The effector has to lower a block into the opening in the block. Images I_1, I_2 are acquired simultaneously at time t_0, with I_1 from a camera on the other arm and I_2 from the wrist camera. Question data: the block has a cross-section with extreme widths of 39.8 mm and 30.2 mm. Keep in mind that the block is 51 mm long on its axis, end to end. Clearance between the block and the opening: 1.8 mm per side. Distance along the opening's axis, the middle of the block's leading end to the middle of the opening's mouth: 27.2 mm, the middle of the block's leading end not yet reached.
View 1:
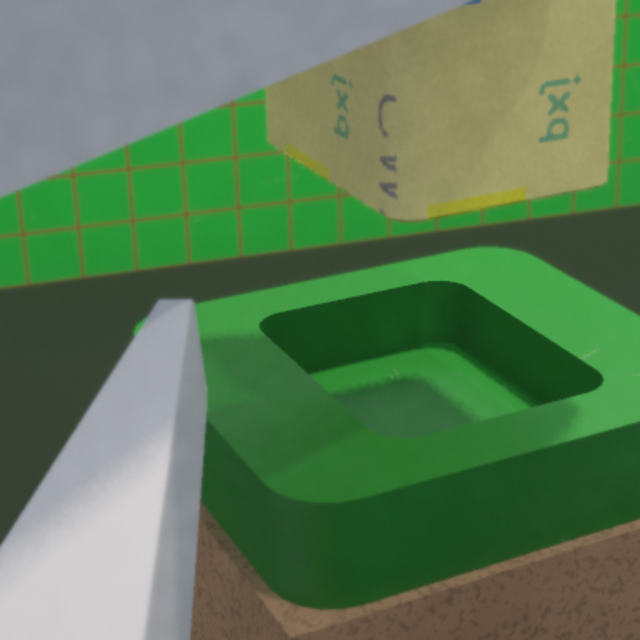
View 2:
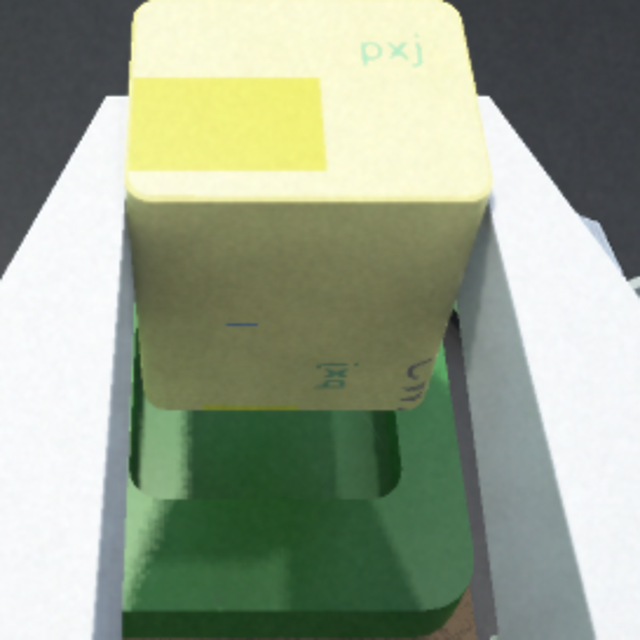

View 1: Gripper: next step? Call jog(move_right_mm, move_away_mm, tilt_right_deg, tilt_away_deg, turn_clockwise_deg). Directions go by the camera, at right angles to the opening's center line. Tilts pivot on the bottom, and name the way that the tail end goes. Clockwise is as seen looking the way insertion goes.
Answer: jog(-0.9, 1.4, 0, 0, 0)
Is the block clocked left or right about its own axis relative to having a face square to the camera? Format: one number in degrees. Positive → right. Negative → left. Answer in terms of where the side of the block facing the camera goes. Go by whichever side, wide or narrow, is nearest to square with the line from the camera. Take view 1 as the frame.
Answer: 29
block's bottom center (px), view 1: (429, 161)
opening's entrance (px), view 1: (423, 349)
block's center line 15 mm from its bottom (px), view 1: (429, 46)
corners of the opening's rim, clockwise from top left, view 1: (247, 319), (451, 275), (619, 384), (387, 445)
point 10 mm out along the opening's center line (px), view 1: (423, 282)
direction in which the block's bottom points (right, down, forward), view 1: [0.02, 0.93, 0.38]
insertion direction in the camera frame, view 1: [0.02, 0.93, 0.37]
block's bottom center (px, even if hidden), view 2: (280, 314)
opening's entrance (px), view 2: (263, 397)
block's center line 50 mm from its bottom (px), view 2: (302, 97)
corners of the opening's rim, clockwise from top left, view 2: (136, 307), (383, 307), (405, 498), (127, 498)
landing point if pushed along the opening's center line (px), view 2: (273, 397)
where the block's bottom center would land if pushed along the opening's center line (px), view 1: (429, 354)
